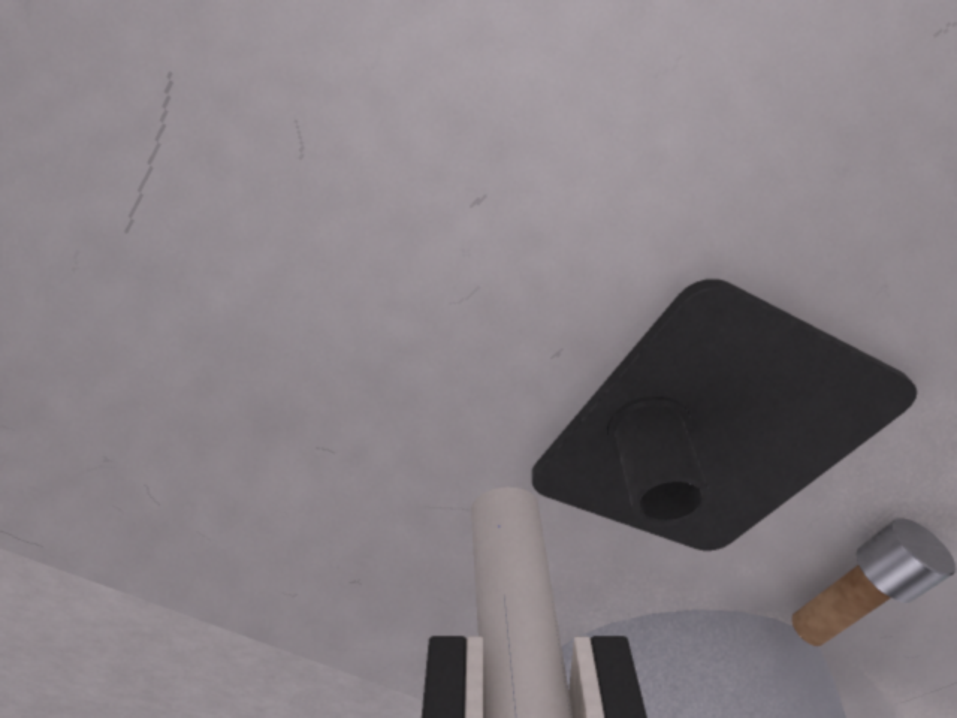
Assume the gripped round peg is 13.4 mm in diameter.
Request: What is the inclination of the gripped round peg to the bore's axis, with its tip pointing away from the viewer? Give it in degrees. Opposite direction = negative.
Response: -3

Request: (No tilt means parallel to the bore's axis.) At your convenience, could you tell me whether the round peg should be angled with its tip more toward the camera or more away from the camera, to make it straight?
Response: Away

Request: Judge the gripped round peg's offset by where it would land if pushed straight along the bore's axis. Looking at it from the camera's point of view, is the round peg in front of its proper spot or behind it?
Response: front

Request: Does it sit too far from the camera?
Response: No.

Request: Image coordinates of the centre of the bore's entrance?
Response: (671, 502)

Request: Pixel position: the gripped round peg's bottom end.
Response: (504, 508)

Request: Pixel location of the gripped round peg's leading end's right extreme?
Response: (537, 501)

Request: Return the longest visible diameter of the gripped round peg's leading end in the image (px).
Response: 67 px

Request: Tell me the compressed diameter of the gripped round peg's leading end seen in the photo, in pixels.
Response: 40 px

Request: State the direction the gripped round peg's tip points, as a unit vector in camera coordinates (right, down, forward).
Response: [-0.07, -0.65, 0.76]

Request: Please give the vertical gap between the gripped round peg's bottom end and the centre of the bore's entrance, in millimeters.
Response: 13.4 mm

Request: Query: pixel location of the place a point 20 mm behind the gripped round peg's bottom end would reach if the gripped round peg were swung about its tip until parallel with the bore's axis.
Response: (506, 604)

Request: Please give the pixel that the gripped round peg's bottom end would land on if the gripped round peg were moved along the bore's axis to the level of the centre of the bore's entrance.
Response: (503, 457)

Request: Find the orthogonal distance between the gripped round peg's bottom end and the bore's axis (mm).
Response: 41.8 mm
